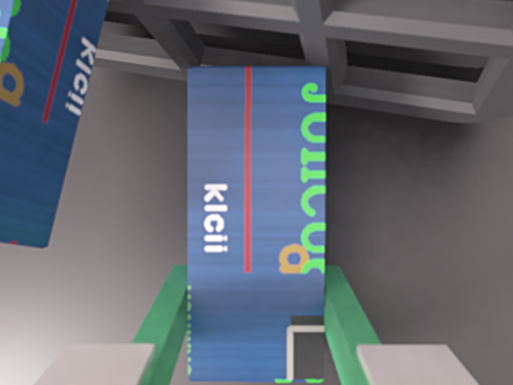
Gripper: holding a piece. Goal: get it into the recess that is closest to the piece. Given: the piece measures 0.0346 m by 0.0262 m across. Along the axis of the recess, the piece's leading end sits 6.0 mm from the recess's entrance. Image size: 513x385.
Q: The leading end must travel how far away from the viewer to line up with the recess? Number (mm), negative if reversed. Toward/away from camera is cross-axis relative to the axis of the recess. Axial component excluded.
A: -0.6

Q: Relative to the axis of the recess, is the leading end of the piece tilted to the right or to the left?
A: Left

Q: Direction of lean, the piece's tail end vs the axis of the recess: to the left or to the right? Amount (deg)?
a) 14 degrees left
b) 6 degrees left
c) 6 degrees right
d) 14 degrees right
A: d

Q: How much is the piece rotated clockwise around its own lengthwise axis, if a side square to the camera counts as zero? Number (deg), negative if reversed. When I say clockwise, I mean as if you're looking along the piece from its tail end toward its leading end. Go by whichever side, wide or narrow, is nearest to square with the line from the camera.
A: 0

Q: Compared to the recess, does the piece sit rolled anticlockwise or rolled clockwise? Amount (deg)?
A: Clockwise, 14 degrees

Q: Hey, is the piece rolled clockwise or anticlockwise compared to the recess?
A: Clockwise
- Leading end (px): (256, 84)
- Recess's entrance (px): (241, 56)
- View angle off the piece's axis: 69 degrees
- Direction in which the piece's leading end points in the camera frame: [0.00, -1.00, -0.02]
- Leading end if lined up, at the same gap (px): (235, 77)
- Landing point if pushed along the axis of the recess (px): (261, 63)
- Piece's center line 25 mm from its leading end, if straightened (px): (234, 171)
